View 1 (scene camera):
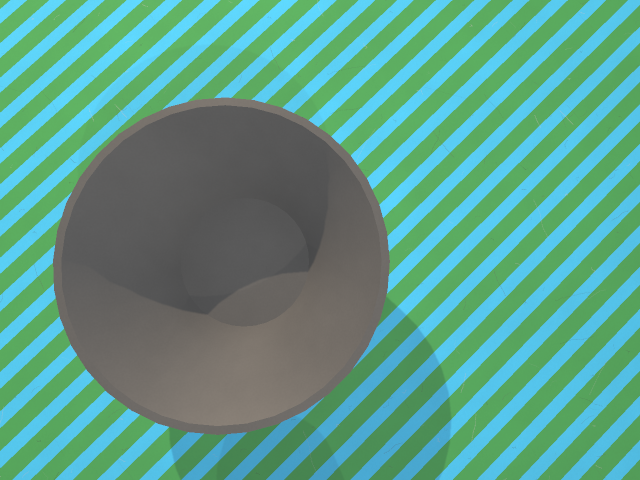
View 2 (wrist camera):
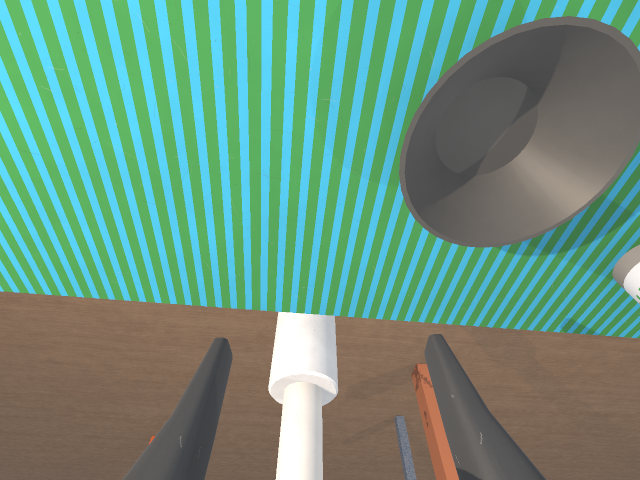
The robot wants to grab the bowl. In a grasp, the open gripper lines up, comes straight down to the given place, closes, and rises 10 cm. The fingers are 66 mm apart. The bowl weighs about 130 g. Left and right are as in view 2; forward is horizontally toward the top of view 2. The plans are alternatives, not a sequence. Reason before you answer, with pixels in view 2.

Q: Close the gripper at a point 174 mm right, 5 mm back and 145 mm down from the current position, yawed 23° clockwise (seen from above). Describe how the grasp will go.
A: Open fingertips: (535, 157) and (608, 188)
Their height above the table: 31 mm
Way in: clear.
The fingers overlap it by 20 mm from their tips.
Width at the pads: 17 mm
Once gripped, the pads press on it about 15° from head-on.
Weight: about 130 g
Center of mass: (496, 139), 63 mm horizontally from the middle of where it's gripped
That's more twist than the pads can resist.
Answer: It swings in the fingers, since they grip too far from its center of mass.

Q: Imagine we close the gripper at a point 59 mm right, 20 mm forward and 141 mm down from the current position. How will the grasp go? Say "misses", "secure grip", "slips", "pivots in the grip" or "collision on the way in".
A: Open fingertips: (364, 141) and (467, 139)
Their height above the table: 36 mm
Way in: clear.
The fingers overlap it by 16 mm from their tips.
Width at the pads: 15 mm
Once gripped, the pads press on it about 20° from head-on.
Weight: about 130 g
Center of mass: (496, 139), 65 mm horizontally from the middle of where it's gripped
That's more twist than the pads can resist.
Answer: pivots in the grip
